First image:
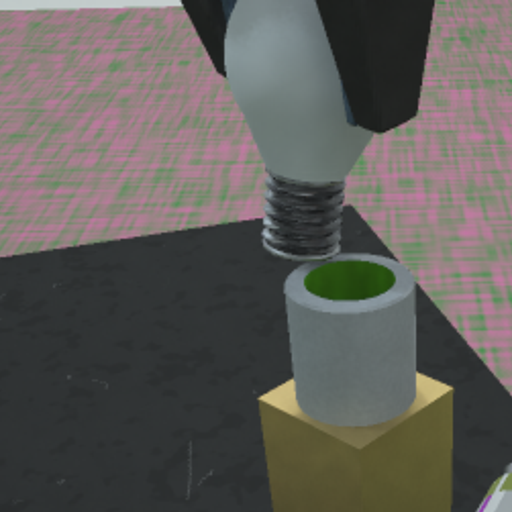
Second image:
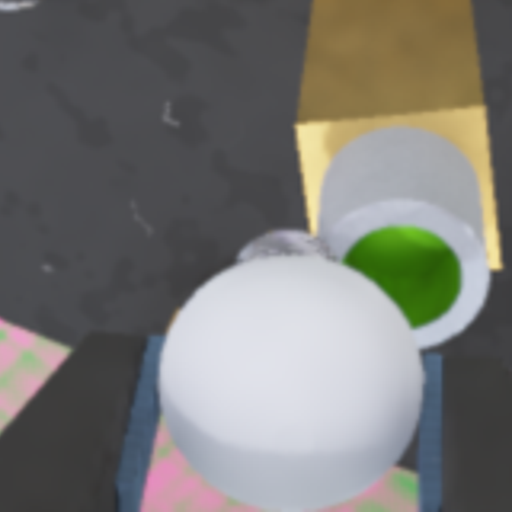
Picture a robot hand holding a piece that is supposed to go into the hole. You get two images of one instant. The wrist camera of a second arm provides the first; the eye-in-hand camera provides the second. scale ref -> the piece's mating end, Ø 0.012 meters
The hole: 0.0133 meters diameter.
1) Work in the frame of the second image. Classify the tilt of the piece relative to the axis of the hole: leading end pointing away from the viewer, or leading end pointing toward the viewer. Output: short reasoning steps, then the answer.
If it were straight, the piece would be seen about 30° from end-on
It's seen about 22° from end-on
Its tail end leans 30 - 22 = 8° toward the viewer, so its leading end points away from the viewer
Final answer: away

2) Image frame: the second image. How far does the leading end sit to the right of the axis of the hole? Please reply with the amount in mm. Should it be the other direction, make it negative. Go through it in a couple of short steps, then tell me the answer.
Leading end at (287, 278), hole at (400, 278)
Gap along the axis ≈ 1.0 mm
Pushed straight in, it lands at (288, 274)
Its miss has a component of 112.7 px to the left
Scale that way ≈ 9.41 px/mm
Offset = 112.7 / 9.41 = 12.0 mm
Final answer: -12.0

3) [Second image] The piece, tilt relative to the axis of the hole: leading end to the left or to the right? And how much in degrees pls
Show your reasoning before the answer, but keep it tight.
Leading end at (287, 278)
30 mm back along its center line: (291, 399)
If it were straight, that would be at (268, 439)
The difference has a component of 21.9 px to the right
At about 11.21 px/mm, that's 21.9 / 11.21 = 2.0 mm
Its tail end leans asin(2.0 / 30) = 4° that way, so its leading end points to the left
Final answer: 4° left
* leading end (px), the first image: (300, 247)
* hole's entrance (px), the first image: (349, 280)
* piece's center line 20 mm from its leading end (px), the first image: (311, 109)
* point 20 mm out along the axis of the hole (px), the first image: (341, 138)
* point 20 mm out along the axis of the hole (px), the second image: (401, 379)
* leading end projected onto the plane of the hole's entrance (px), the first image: (301, 254)
